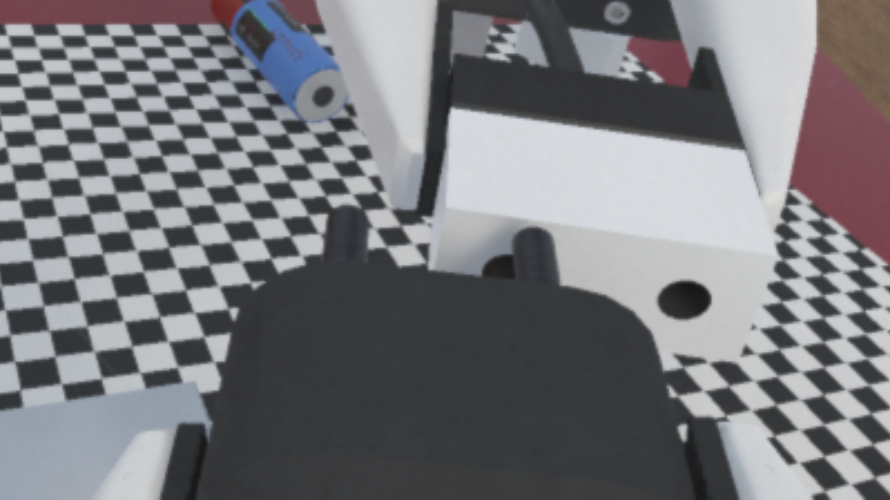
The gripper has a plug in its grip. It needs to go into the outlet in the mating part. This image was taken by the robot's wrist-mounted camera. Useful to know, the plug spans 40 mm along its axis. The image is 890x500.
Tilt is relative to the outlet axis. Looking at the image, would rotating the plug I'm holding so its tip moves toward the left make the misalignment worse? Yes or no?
Yes
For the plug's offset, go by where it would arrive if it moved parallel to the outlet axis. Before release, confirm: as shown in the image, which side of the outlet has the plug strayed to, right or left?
Left
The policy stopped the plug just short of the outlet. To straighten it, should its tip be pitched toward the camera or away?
Its tip should be pitched toward the camera.
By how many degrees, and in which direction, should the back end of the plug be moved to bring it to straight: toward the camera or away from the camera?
3°, away from the camera
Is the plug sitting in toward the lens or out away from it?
in
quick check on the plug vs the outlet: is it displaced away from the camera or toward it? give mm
toward the camera, 10.4 mm
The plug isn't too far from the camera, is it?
No, it isn't.
